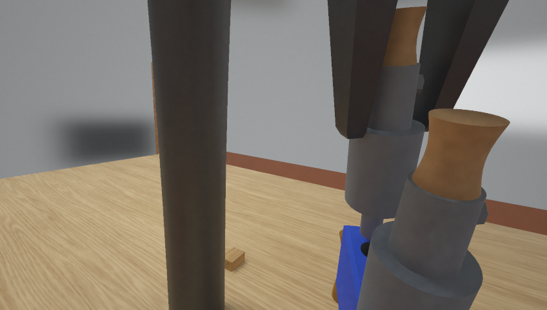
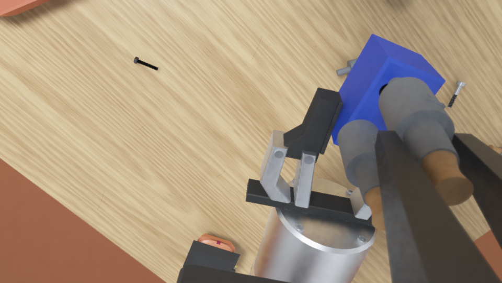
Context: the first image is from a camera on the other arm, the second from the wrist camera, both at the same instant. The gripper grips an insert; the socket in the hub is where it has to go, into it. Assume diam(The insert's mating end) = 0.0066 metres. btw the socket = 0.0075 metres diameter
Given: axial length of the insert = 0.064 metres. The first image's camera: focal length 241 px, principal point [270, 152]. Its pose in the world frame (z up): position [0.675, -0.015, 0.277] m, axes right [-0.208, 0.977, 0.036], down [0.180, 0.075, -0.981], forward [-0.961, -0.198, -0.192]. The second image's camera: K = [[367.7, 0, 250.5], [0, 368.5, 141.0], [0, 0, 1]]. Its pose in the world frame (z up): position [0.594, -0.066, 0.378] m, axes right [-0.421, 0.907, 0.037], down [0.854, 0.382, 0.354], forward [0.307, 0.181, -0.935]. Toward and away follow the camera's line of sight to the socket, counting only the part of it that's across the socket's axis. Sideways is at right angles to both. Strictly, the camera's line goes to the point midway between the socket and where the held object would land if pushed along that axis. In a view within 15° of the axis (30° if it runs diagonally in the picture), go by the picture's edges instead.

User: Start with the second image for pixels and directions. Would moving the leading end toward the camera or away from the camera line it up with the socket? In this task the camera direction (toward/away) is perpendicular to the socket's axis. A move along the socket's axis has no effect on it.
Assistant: away

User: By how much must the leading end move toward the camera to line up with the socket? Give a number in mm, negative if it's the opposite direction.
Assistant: -3

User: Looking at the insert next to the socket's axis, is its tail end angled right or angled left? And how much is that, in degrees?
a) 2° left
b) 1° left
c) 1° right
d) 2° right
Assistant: a
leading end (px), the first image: [370, 233]
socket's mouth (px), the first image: [372, 250]
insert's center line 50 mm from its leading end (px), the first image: [392, 77]
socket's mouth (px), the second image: [388, 91]
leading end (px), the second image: [396, 84]
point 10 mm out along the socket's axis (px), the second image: [394, 102]
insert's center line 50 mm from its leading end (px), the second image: [435, 158]
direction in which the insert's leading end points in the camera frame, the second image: [0.11, -0.54, 0.83]
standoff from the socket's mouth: 3 mm
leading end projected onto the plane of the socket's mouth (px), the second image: [394, 81]
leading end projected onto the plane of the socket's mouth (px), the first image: [368, 239]

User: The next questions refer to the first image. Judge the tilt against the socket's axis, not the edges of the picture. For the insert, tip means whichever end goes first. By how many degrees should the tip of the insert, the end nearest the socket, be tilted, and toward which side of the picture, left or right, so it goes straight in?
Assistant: 2° to the left

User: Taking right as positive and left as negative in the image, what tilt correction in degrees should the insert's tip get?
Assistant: -2°
